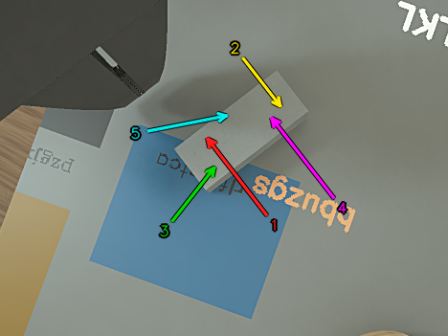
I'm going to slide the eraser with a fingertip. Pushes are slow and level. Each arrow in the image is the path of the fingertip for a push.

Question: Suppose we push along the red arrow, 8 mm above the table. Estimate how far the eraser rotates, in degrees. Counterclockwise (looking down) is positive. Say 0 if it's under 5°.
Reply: -27
